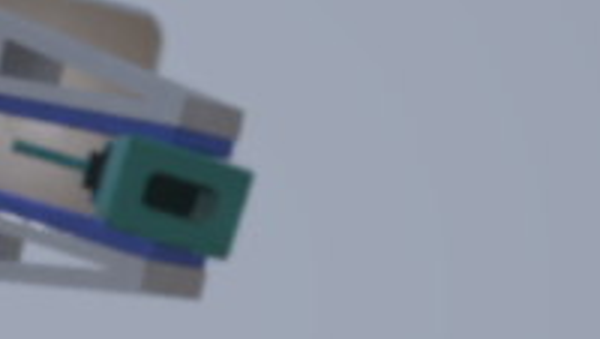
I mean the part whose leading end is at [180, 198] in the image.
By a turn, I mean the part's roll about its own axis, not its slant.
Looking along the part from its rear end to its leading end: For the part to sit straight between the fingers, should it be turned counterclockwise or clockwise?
Clockwise
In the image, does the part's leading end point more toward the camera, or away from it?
Toward
